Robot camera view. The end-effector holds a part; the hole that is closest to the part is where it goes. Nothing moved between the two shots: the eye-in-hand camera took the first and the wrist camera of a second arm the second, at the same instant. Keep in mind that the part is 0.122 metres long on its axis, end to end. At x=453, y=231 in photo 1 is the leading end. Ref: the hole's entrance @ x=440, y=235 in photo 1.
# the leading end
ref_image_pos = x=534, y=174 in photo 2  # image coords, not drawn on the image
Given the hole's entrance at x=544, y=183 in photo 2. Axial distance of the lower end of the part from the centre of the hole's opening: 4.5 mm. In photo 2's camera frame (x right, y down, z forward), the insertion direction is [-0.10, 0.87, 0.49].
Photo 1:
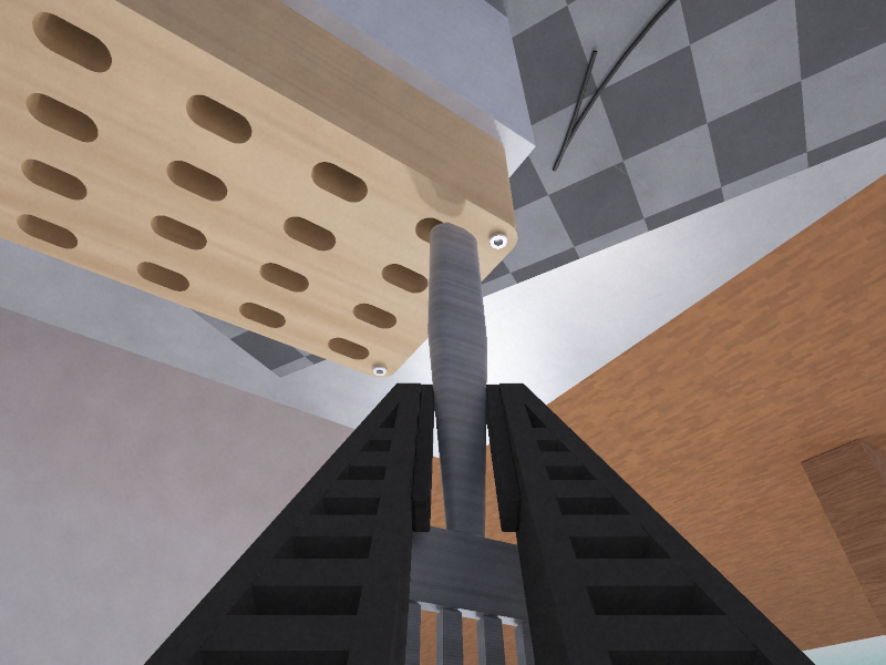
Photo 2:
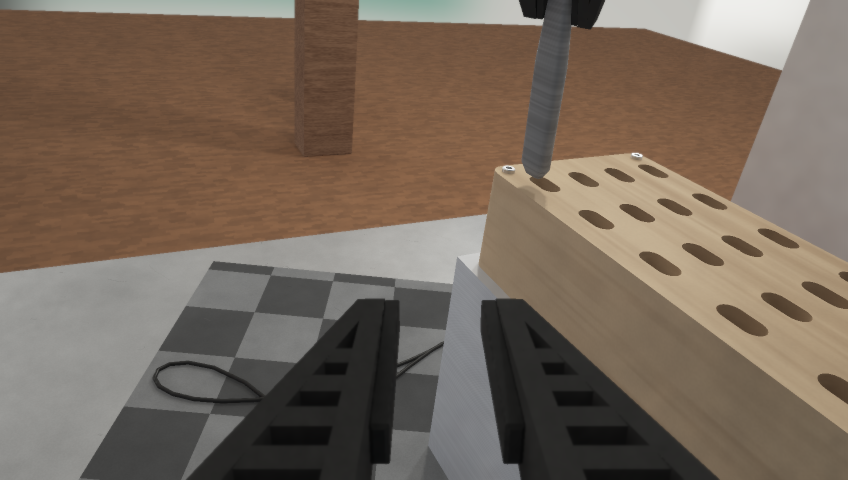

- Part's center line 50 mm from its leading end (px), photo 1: x=459, y=367
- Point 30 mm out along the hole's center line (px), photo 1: x=439, y=316
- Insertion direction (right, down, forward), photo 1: [0.00, -0.74, 0.67]
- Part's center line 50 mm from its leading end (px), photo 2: x=555, y=38
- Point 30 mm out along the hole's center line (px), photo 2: x=562, y=106
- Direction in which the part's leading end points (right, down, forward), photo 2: [-0.03, 0.81, 0.58]
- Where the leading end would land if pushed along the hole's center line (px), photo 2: x=531, y=185
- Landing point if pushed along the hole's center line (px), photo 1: x=453, y=220

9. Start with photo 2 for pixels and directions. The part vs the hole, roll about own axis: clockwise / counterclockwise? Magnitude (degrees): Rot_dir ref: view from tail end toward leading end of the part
Counterclockwise, 10°

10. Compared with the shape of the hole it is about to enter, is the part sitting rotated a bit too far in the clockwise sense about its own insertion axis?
No

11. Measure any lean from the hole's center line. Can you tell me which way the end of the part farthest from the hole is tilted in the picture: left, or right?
Left

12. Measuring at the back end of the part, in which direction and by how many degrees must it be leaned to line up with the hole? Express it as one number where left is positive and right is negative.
-3°

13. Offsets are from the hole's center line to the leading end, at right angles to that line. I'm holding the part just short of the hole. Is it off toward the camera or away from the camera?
It's off toward the camera.

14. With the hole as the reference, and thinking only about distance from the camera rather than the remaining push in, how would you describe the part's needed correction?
Further from the camera

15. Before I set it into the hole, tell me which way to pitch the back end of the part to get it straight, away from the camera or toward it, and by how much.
Away from the camera by 7°

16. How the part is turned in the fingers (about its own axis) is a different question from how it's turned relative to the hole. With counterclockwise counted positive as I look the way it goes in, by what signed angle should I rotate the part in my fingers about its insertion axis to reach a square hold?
23°

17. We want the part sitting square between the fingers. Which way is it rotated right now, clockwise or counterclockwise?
Right now it's rotated clockwise, by 23°.

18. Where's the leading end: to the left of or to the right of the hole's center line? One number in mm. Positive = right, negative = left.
-4.6

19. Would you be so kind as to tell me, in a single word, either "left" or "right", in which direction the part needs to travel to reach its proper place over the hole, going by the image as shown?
right
